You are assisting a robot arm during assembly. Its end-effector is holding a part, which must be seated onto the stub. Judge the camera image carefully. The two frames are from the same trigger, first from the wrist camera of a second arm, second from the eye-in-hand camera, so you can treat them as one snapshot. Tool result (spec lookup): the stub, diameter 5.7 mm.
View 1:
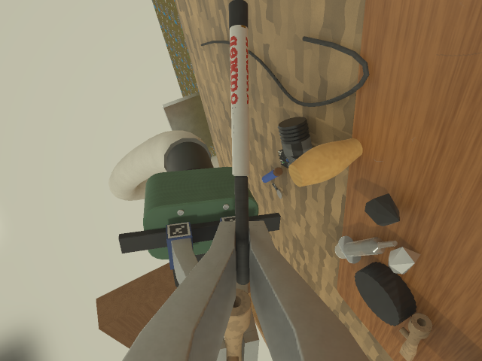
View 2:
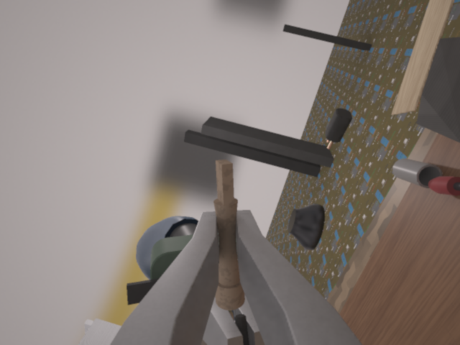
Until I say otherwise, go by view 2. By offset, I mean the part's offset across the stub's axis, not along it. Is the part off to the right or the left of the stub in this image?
The left
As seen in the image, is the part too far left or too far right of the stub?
Too far left
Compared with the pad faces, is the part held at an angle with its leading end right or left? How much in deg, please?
0°
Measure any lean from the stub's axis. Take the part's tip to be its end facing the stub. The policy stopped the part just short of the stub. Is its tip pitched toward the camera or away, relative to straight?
Its tip is pitched away from the camera.
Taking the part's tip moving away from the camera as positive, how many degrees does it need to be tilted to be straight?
-23°
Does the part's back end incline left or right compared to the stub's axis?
Right
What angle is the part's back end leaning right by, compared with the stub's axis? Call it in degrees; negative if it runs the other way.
3
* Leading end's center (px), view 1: [234, 301]
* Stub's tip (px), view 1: [243, 282]
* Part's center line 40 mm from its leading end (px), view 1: [233, 356]
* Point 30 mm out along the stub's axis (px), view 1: [244, 348]
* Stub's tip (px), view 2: [240, 315]
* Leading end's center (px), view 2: [230, 300]
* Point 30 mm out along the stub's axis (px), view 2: [233, 252]
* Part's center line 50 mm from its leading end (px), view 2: [225, 205]
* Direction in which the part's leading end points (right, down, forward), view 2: [0.04, 0.97, 0.24]
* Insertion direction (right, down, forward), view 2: [0.11, 0.98, -0.16]
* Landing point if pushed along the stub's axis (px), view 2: [232, 316]
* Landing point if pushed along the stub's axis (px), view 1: [233, 284]
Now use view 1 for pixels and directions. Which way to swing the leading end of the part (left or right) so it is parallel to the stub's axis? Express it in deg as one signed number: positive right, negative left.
-2
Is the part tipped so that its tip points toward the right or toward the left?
Its tip points toward the right.
